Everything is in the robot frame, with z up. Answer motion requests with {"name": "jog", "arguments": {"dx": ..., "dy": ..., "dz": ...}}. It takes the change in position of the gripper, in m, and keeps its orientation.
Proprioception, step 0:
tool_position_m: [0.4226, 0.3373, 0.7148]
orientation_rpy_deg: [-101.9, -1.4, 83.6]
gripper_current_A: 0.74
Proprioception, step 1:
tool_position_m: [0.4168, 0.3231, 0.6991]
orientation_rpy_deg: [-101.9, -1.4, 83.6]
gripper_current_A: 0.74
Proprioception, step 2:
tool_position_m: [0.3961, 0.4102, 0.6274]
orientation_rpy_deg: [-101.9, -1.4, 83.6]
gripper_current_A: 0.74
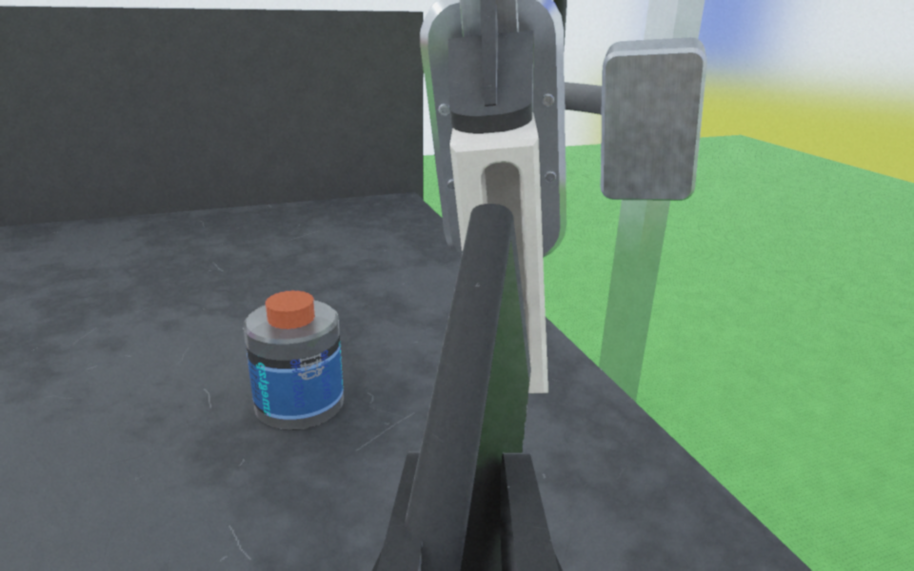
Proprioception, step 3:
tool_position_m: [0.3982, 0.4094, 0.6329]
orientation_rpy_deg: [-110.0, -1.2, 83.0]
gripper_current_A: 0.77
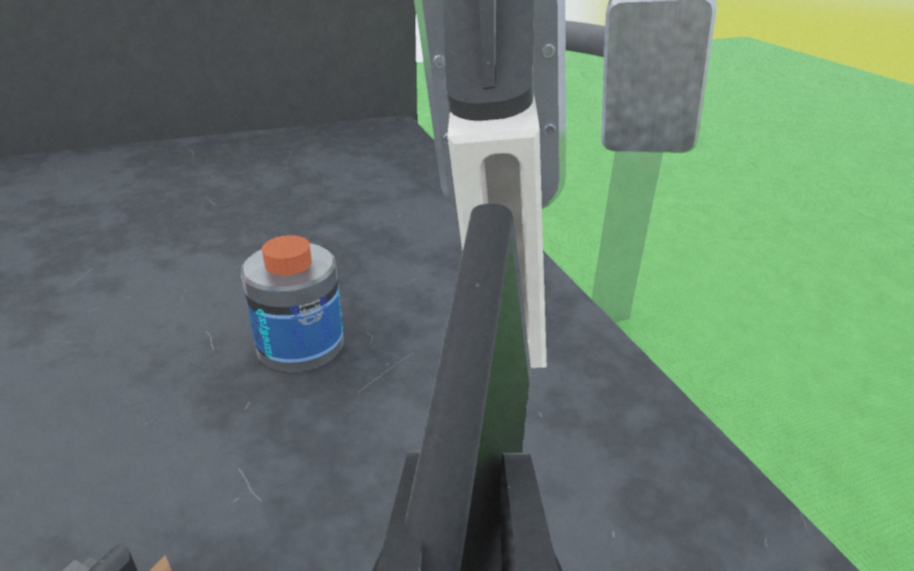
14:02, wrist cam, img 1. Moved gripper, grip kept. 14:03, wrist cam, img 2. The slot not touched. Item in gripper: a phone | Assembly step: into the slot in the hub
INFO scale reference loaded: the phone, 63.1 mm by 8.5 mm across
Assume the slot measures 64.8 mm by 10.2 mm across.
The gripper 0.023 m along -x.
{"name": "jog", "arguments": {"dx": -0.0230, "dy": 0.0000, "dz": 0.0000}}
